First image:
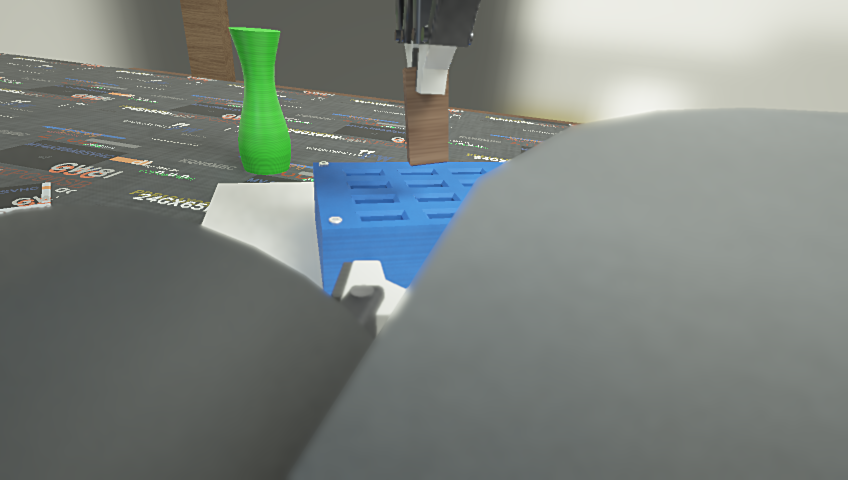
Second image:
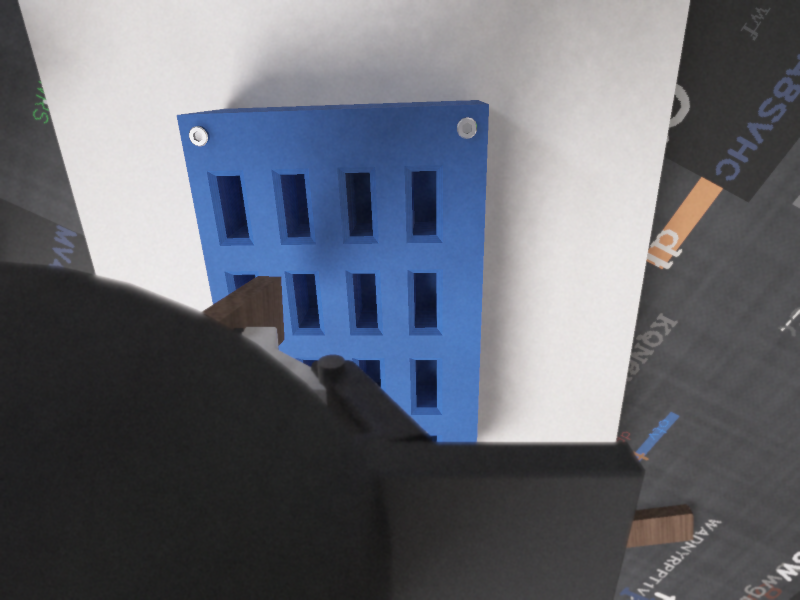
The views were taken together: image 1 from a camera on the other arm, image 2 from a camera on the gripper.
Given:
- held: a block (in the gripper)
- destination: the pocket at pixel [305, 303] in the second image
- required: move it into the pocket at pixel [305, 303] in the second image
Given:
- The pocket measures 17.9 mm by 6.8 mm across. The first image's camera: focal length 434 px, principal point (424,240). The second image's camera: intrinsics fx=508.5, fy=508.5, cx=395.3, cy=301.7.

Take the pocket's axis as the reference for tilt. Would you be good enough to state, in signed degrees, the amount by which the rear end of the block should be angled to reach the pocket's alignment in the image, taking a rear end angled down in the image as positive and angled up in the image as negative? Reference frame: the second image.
+7.1°
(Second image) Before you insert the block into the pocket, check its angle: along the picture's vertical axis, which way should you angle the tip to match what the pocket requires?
Up
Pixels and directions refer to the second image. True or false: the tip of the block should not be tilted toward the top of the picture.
False
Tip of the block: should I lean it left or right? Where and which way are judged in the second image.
Left.
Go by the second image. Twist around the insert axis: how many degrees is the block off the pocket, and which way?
2.0°, clockwise
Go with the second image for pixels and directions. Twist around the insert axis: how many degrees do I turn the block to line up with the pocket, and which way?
2.0°, counterclockwise
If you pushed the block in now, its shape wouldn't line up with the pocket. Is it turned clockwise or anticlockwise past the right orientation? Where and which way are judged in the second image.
It's turned clockwise past it.
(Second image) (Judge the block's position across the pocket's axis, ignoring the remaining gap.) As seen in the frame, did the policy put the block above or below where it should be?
Above
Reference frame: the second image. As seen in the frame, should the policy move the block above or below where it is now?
Below
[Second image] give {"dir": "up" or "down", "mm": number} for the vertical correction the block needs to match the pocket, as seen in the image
{"dir": "down", "mm": 6.9}
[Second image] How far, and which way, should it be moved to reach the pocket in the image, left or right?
4.0 mm right
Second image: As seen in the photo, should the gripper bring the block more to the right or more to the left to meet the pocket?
It should bring it more to the right.
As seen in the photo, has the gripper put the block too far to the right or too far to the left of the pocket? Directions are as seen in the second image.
It has put it too far to the left.
